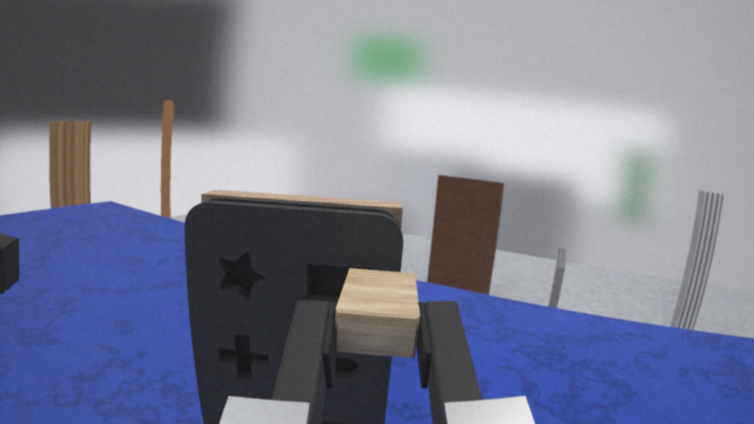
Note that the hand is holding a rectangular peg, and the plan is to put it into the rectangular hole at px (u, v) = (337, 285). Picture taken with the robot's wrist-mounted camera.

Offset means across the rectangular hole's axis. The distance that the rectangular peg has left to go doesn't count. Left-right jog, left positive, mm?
19 mm
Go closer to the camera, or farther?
Farther.
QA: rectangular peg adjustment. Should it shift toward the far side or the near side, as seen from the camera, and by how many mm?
Far side, 3 mm
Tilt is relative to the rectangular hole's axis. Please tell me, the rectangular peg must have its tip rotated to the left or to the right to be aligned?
To the left.
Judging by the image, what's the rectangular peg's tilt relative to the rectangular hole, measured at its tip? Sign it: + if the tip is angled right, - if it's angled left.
4°
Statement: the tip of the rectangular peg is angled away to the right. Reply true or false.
true
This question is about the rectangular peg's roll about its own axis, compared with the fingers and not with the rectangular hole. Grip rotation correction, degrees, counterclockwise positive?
+4°
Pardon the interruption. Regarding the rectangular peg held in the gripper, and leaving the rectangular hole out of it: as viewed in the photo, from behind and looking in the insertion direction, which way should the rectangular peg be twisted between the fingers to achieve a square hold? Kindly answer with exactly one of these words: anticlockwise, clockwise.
anticlockwise
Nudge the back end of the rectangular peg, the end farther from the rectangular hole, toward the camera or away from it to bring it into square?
Toward the camera
